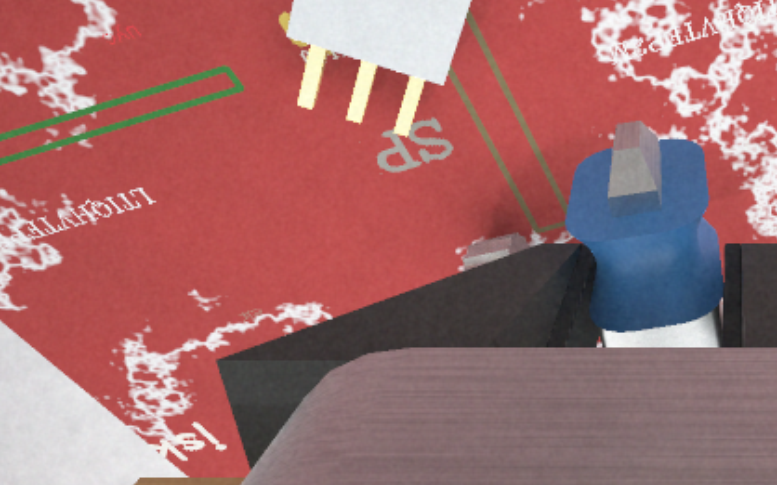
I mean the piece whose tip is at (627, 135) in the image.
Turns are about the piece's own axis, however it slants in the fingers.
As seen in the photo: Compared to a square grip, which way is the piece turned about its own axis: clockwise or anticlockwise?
anticlockwise
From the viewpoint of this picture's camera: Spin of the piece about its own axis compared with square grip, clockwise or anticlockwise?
anticlockwise
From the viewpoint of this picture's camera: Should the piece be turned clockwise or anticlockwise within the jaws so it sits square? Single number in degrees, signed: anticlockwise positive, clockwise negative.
-4.9
